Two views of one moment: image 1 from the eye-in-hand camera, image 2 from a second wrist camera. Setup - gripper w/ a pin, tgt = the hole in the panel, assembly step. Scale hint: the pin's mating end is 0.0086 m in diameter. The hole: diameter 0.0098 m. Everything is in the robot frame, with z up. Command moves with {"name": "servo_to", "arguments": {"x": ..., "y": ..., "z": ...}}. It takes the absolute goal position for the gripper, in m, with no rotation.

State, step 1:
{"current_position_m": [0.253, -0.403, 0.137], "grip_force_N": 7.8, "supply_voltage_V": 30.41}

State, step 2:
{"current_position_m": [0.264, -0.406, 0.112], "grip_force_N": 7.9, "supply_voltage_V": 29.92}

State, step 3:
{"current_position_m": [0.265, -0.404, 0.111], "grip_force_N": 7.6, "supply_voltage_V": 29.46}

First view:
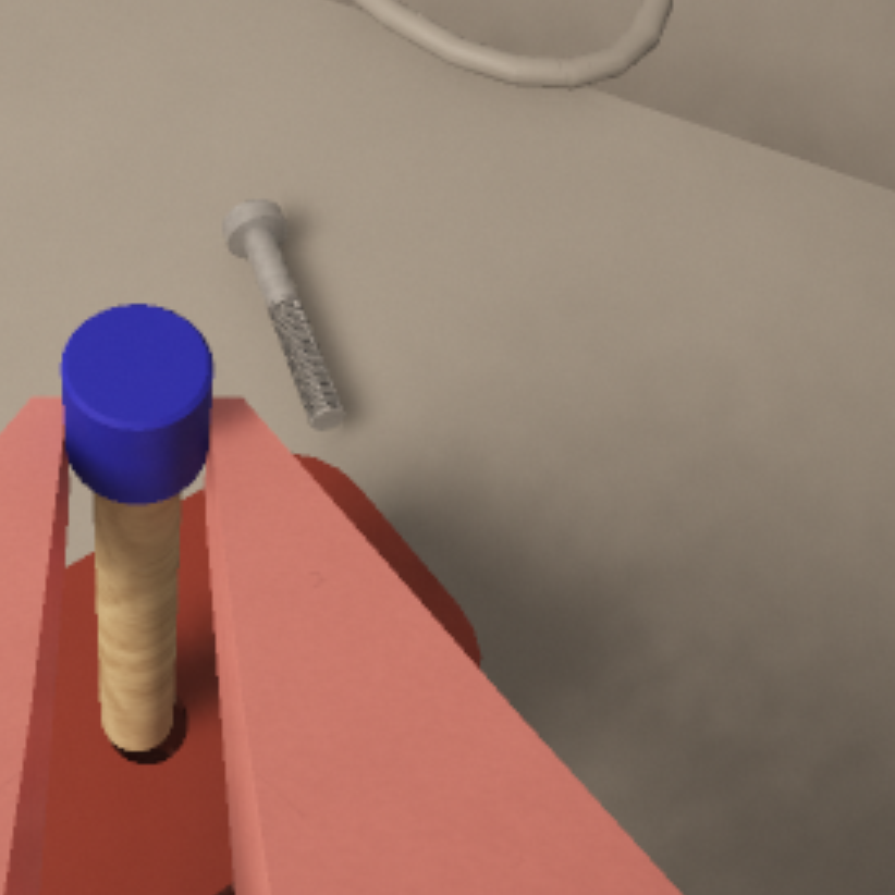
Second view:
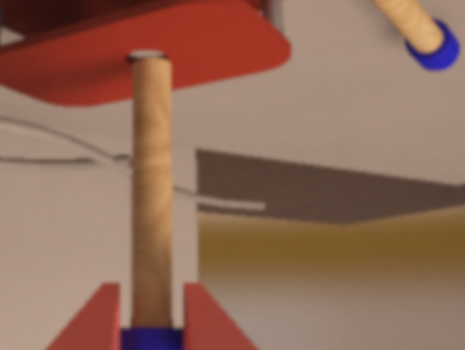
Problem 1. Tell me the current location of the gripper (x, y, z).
[0.265, -0.404, 0.111]
